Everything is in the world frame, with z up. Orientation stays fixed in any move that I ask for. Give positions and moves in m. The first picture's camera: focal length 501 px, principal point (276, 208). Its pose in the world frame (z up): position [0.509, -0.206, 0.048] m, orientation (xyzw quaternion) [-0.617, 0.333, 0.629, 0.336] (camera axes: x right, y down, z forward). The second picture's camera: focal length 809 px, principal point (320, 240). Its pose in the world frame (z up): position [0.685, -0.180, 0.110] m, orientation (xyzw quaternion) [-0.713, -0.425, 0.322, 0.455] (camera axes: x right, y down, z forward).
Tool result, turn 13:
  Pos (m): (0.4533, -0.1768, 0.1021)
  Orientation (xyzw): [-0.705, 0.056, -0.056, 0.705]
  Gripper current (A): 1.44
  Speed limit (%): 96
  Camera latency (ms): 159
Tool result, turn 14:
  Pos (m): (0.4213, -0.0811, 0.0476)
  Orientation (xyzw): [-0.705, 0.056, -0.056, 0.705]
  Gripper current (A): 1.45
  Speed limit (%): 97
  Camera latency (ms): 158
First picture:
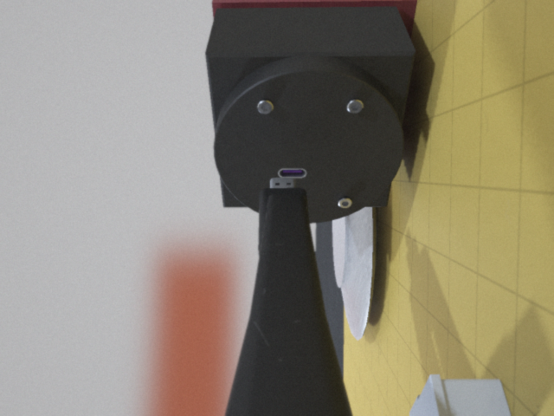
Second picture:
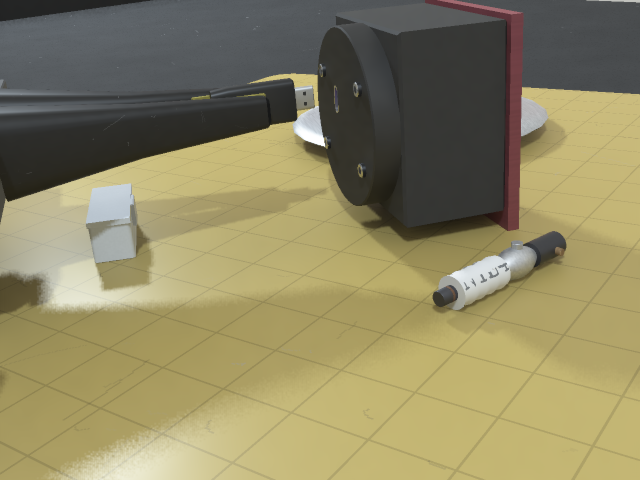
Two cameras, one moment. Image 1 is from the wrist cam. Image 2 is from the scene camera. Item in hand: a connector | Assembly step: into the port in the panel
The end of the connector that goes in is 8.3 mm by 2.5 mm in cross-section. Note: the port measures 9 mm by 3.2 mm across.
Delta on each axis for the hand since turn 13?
(-0.0320, 0.0957, -0.0545)
